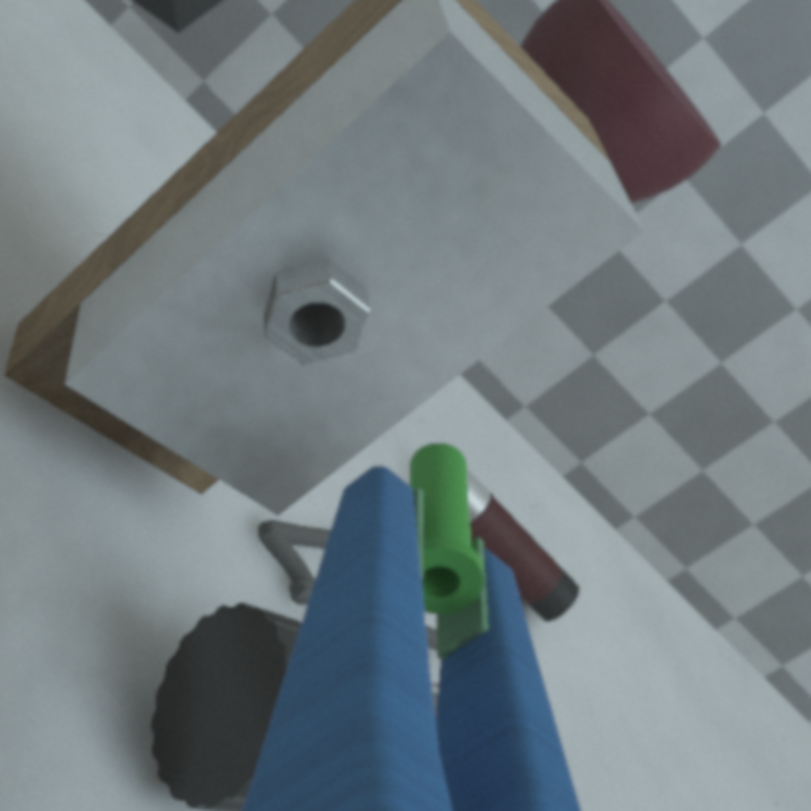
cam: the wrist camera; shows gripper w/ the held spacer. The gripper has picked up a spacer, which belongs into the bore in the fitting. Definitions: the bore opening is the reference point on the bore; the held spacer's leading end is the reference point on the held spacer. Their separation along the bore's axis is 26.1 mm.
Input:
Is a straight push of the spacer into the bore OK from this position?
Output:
Not yet. Swing the spacer's rear end 6.6 deg to the right and 6.7 deg away from the viewer, pivoting on its tip. Shift the spacer 15.1 mm to the left and 8.5 mm toward the viewer. Then guide it straight in.

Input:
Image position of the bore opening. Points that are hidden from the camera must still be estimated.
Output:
[317, 324]

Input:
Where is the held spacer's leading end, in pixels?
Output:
[438, 465]

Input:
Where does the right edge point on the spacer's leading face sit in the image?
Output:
[466, 463]

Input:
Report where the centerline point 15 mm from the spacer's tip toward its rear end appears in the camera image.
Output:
[438, 535]

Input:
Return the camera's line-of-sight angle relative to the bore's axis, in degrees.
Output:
36.6

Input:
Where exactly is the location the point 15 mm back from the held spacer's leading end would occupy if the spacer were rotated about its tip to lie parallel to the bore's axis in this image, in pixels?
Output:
[452, 543]

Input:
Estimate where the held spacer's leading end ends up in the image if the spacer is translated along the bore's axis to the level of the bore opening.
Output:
[417, 354]
